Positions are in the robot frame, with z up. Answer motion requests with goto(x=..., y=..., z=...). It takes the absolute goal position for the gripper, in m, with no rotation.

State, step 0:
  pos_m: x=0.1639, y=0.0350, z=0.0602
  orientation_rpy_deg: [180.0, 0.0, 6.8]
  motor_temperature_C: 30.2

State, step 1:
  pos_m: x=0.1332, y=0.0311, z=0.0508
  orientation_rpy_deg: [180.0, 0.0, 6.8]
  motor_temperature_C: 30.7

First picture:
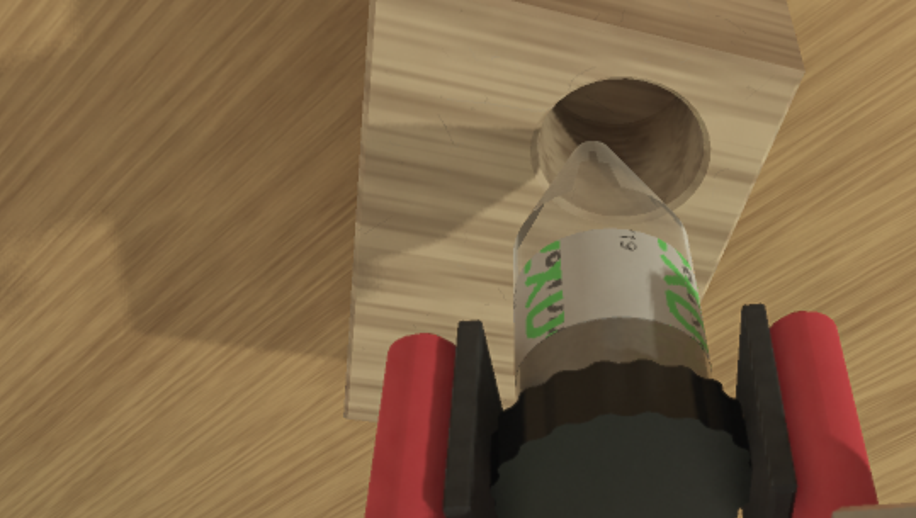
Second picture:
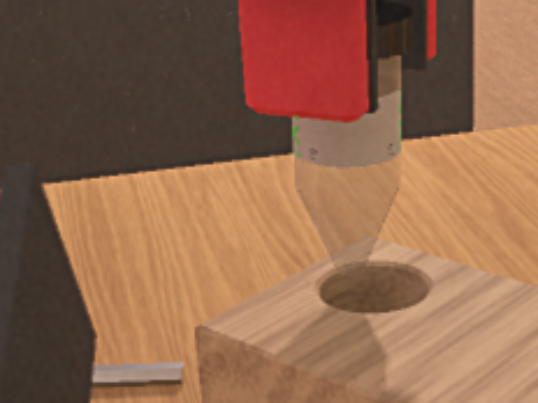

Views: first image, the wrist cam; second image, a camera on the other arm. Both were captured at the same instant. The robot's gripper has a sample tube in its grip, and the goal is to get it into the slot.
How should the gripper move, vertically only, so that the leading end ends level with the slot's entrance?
goto(x=0.1332, y=0.0311, z=0.0463)

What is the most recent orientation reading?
[180.0, 0.0, 6.8]

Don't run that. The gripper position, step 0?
x=0.1639, y=0.0350, z=0.0602
